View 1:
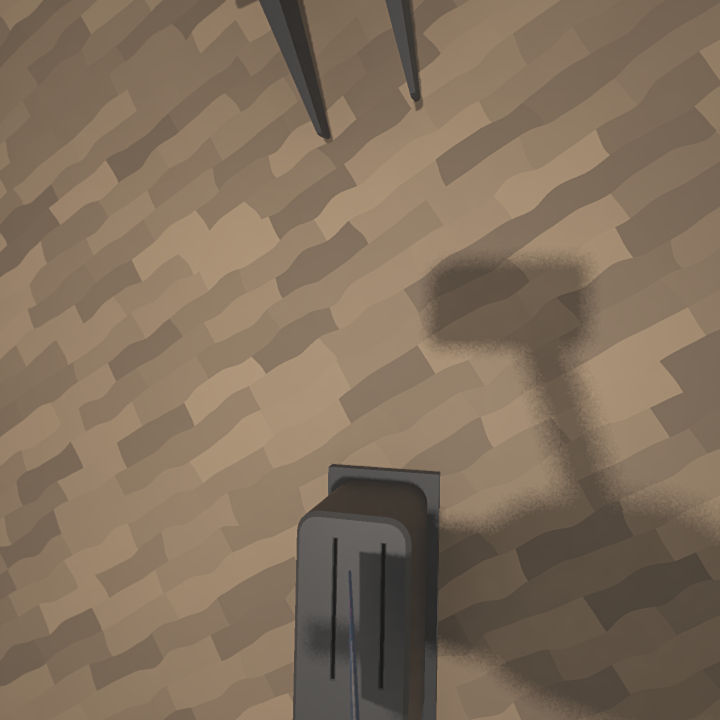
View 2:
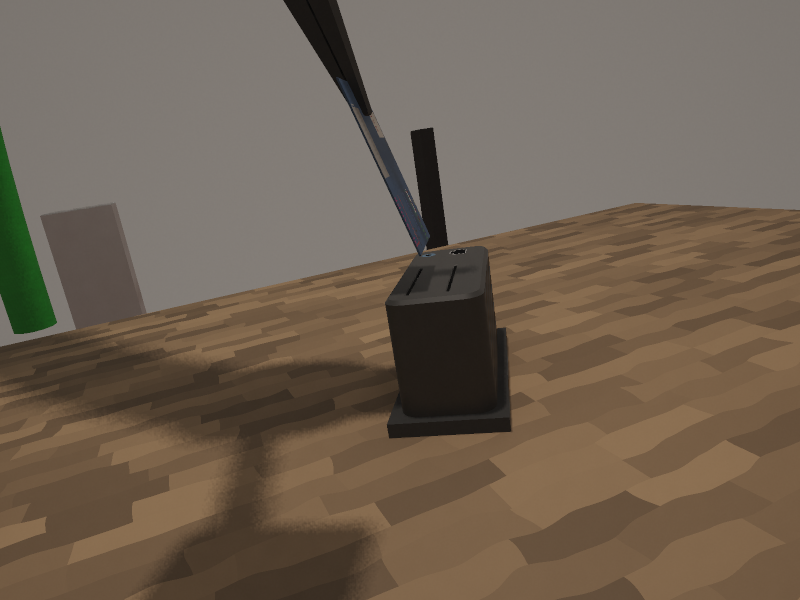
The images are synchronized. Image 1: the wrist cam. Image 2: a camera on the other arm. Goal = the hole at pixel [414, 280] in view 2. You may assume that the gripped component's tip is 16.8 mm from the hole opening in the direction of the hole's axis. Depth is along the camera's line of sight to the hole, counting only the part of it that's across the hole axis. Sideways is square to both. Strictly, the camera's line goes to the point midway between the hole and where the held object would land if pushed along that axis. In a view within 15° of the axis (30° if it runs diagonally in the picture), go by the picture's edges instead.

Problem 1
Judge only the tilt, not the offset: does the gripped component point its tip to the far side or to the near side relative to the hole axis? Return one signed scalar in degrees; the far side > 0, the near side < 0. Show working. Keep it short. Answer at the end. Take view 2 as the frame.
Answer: If it were straight, the gripped component would be seen about 80° from end-on
It's seen about 83° from end-on
Its tail end leans 83 - 80 = 3° to the far side, so its tip points to the near side
So: -3
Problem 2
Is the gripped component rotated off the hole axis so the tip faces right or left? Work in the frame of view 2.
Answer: Right
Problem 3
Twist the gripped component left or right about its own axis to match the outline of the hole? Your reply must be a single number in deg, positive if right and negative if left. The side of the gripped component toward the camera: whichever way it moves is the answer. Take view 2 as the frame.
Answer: -2
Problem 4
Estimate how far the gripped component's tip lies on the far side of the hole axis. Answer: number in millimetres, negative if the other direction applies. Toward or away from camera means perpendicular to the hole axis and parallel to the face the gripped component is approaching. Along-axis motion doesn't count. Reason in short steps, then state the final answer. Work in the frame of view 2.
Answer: View 2: tip at (425, 245), hole at (414, 280)
View 1: tip at (350, 648), hole at (382, 616)
Let g be the gap along the axis, d the offset away from view 2's camera, and s the offset to the right in view 2
s ≈ 8.1 mm
In view 2 it looks 16.9 mm out along the axis: 0.97 g + 0.23 d = 16.9
In view 1 it looks 13.7 mm out along the axis: 0.49 g + 0.76 d + 0.43 s = 13.7
Solving: g = 16.8 mm, d = 2.6 mm
So: 2.6
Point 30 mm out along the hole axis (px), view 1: (363, 664)
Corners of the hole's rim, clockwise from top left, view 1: (381, 546), (385, 546), (382, 686), (379, 686)
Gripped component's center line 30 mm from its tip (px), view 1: (353, 710)
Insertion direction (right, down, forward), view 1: [0.25, 0.03, 0.97]
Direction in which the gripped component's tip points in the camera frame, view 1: [-0.04, 0.03, 1.00]
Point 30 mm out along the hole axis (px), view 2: (405, 222)
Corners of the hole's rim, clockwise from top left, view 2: (419, 269), (422, 268), (408, 294), (405, 295)
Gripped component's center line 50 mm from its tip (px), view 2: (382, 153)
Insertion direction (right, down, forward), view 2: [0.15, 0.95, 0.27]
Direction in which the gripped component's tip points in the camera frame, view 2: [0.43, 0.88, 0.20]
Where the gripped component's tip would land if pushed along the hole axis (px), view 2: (429, 277)
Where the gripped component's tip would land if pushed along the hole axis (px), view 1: (362, 623)
